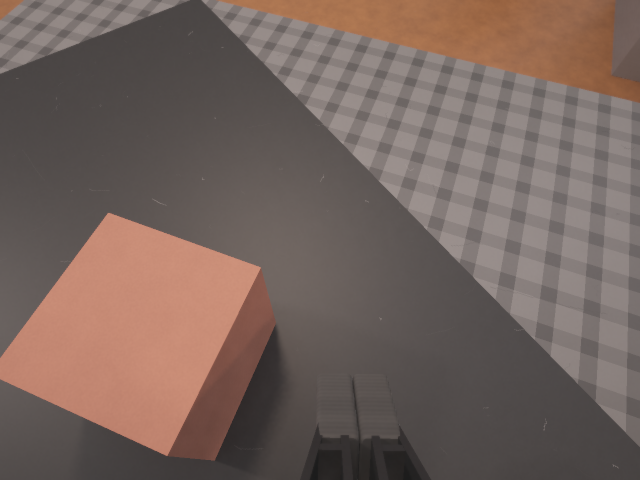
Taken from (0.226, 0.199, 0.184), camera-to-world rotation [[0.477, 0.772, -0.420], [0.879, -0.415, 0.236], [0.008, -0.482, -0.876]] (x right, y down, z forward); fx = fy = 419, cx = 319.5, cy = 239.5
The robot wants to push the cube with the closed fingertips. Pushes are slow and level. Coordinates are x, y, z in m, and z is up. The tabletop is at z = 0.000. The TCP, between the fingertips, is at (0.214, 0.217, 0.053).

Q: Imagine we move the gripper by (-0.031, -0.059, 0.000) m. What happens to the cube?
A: It slides, and turns clockwise by about 35° (seen from above).

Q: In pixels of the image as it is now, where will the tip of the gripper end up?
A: (123, 398)

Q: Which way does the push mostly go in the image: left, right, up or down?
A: left

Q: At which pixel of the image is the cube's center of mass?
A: (164, 342)
